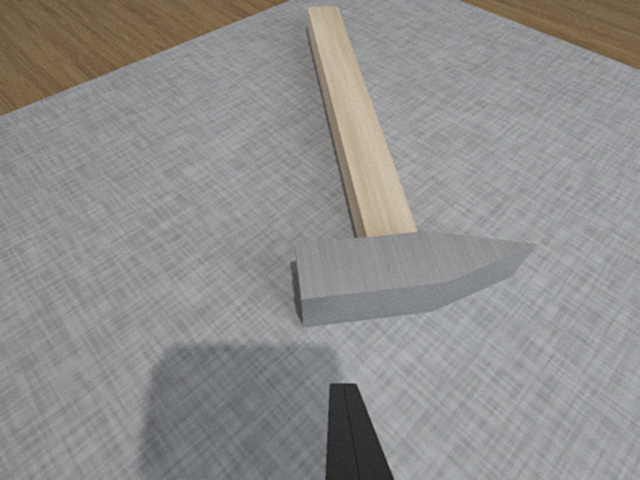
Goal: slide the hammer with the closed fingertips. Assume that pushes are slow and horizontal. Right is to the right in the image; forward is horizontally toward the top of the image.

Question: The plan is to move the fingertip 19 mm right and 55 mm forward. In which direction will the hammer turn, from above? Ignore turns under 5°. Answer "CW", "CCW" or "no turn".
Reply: no turn
